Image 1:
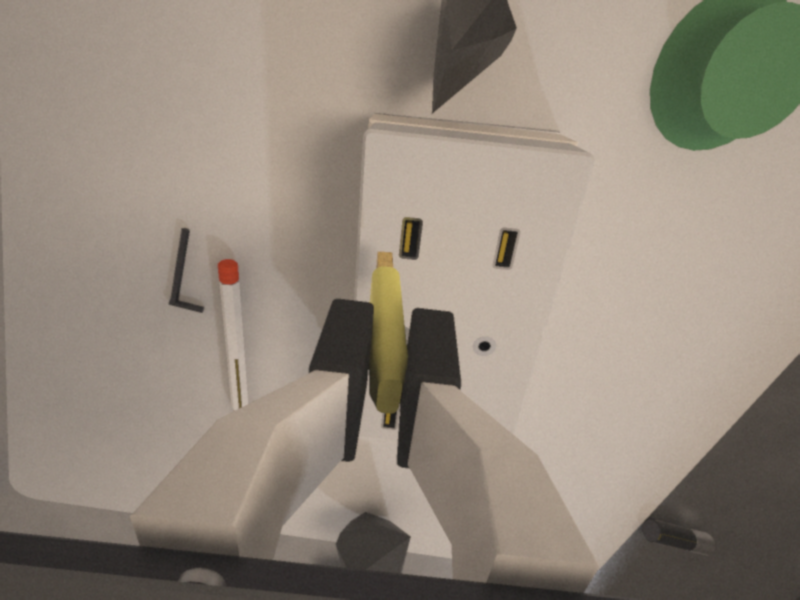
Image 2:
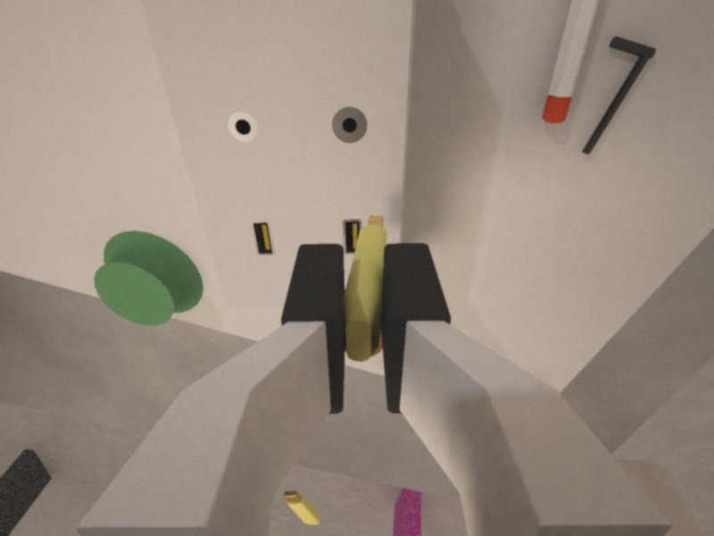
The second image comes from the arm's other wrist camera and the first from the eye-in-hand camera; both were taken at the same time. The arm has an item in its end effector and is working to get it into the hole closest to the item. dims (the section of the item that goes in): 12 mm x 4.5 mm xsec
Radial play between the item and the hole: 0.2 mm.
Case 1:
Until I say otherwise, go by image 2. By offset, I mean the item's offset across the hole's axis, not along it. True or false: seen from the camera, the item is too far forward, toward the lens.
True
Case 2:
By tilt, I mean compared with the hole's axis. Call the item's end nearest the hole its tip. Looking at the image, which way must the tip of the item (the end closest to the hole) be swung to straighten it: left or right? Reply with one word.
left
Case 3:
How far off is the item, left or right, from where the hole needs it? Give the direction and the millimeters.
7.6 mm right
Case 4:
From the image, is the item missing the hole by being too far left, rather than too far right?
No
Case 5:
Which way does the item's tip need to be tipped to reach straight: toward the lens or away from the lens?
Toward the lens, by 7°.
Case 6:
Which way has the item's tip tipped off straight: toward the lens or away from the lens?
Away from the lens, by 7°.
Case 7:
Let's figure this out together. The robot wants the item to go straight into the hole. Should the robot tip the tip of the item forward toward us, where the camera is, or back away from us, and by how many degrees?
Forward toward us, 7 degrees.
